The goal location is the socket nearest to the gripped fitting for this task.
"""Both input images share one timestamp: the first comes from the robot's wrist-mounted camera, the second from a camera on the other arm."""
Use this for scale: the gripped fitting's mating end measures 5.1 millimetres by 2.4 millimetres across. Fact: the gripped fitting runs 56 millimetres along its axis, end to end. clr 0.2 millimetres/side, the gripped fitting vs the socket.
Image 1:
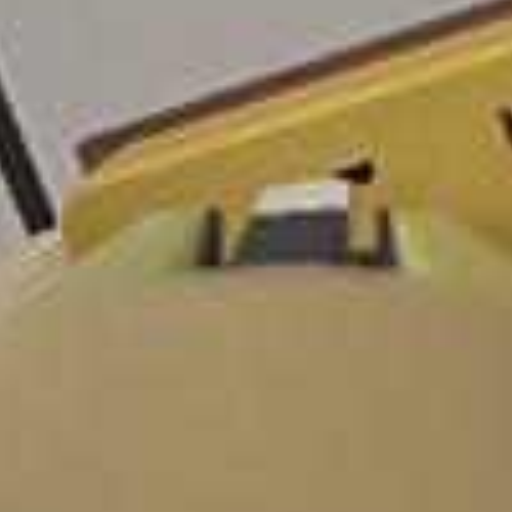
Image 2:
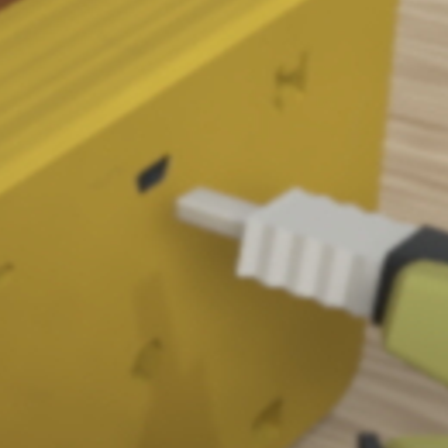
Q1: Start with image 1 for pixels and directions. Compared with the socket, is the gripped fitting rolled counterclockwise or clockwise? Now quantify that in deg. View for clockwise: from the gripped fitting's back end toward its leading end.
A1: Unclear from this view: probably between 18° clockwise and 11° counterclockwise. A closer look or another angle would help.
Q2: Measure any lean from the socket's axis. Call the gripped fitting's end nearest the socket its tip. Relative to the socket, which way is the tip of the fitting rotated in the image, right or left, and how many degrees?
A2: Left, 8 degrees
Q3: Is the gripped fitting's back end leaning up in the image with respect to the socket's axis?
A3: Yes
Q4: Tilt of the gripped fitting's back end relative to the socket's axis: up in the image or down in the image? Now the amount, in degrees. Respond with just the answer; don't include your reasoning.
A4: Up, 3°
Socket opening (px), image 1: [357, 175]
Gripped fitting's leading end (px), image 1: [315, 189]
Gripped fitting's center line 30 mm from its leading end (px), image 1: [294, 261]
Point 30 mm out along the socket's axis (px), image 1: [307, 253]
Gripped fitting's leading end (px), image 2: [187, 203]
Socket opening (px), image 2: [152, 175]
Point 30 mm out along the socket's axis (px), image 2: [396, 285]
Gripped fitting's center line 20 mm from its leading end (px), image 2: [368, 263]
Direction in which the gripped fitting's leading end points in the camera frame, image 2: [-0.86, -0.30, 0.41]
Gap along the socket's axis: 7.4 mm
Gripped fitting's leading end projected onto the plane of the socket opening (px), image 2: [129, 177]
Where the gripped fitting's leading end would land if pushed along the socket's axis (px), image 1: [327, 172]
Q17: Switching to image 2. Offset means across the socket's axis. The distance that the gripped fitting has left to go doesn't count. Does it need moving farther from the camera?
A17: Yes.
